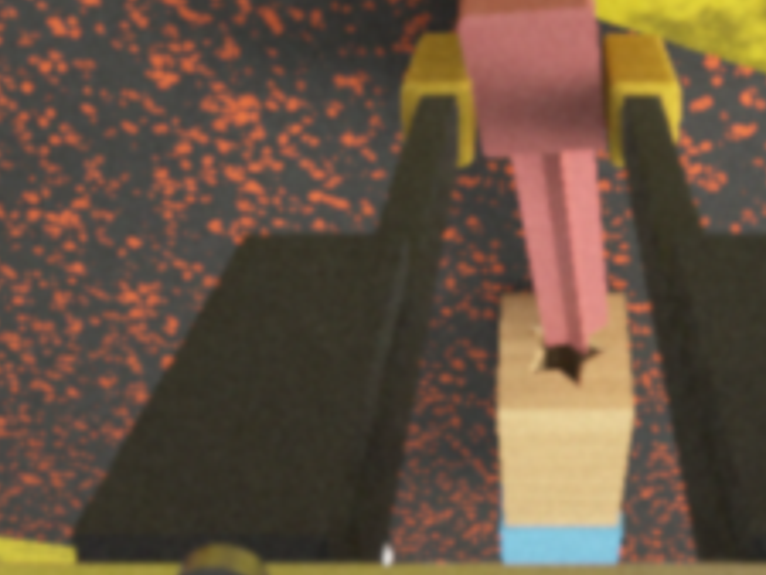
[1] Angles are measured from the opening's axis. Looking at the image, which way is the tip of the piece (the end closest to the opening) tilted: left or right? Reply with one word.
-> right
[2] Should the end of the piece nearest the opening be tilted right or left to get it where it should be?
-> left
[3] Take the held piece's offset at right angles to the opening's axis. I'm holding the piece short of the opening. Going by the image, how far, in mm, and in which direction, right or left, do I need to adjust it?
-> 2 mm, left
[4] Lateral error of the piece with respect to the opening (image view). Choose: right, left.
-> Right
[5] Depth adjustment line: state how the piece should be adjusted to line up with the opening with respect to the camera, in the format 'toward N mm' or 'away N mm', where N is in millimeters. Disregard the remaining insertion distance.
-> toward 4 mm
